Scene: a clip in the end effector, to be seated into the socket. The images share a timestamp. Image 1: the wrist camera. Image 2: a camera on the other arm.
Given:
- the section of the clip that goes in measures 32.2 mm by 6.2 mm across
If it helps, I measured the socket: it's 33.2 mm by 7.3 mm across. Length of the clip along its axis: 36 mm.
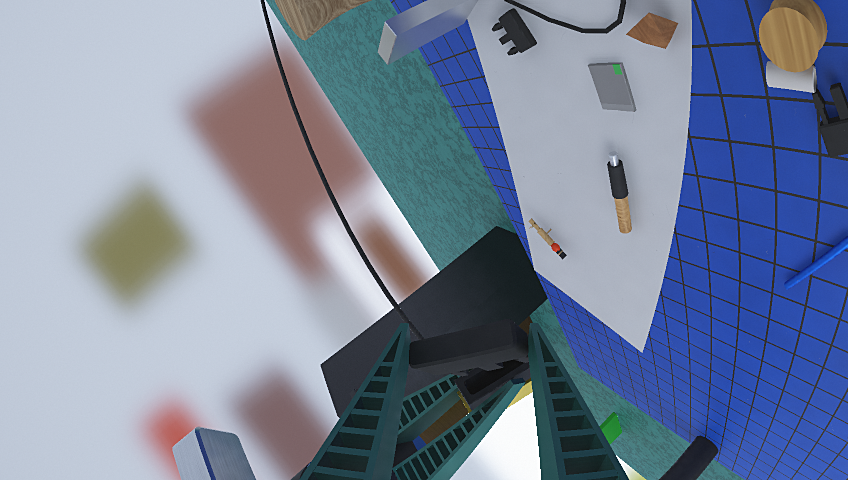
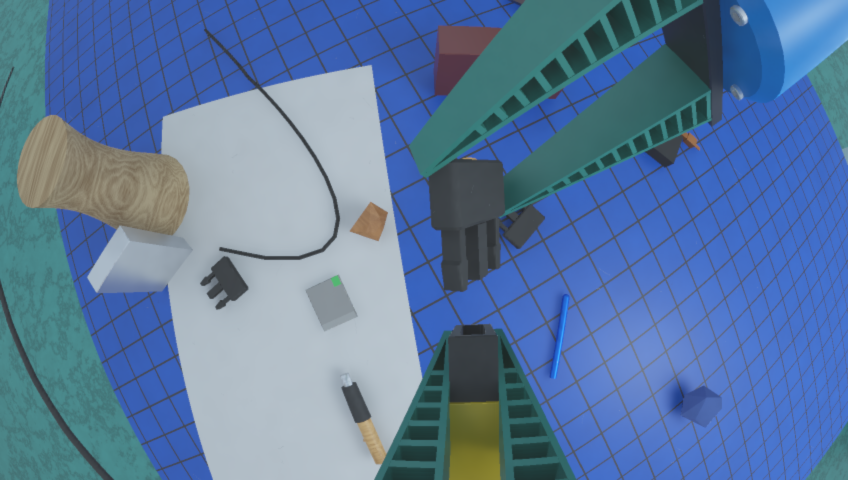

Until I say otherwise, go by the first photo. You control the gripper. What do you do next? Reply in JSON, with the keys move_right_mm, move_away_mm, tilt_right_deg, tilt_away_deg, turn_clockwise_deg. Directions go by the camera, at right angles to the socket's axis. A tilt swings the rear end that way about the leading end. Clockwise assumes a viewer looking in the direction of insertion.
{"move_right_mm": 1.9, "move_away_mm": 2.0, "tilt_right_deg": 16, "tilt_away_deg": 7, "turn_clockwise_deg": -25}
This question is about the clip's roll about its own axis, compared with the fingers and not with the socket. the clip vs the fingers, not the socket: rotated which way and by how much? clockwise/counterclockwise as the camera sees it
counterclockwise, 8.2°
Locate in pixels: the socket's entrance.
(500, 368)
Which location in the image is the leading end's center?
(494, 361)
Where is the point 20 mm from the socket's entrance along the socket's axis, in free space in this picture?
(498, 352)
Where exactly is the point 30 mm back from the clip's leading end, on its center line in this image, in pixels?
(465, 348)
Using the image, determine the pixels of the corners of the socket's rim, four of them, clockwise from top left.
(462, 382), (528, 341), (537, 354), (471, 395)
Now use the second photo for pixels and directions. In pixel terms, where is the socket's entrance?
(473, 329)
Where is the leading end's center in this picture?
(474, 277)
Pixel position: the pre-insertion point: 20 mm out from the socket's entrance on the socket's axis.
(470, 265)
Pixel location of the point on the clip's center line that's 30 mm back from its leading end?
(470, 179)
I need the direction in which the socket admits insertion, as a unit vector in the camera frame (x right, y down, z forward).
[0.03, 0.99, -0.16]
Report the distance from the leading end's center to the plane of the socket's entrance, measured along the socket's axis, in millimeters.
16.1 mm
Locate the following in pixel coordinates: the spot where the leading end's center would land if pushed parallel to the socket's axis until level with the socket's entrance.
(476, 329)
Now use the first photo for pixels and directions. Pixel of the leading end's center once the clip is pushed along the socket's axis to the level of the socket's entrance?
(496, 373)
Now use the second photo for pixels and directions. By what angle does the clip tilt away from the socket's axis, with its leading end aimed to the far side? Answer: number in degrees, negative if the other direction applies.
17.5
